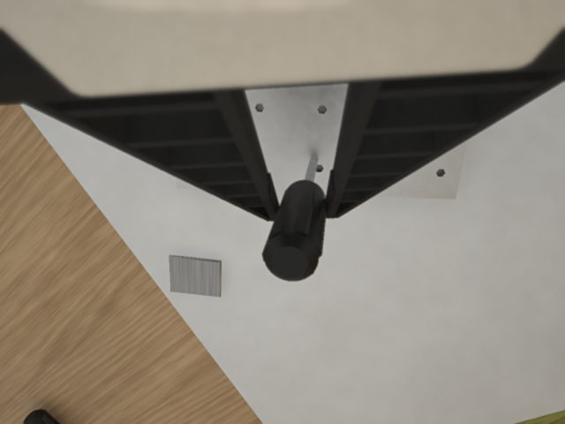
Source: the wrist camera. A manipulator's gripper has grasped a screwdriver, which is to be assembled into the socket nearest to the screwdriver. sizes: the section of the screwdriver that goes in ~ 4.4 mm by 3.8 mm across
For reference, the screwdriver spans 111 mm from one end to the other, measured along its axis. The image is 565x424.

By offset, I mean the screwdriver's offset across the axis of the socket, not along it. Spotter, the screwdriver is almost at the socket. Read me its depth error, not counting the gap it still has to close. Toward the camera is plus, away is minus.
+6 mm
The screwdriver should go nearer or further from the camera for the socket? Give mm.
Further, 6 mm.
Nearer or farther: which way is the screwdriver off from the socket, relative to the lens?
Nearer
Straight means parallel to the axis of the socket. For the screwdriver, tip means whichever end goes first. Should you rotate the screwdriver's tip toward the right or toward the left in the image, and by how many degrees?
Toward the left, 3°
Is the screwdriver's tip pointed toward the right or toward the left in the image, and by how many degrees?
Toward the right, 3°
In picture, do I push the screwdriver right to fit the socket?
Yes
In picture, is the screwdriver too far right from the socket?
No
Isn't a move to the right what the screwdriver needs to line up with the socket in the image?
Yes
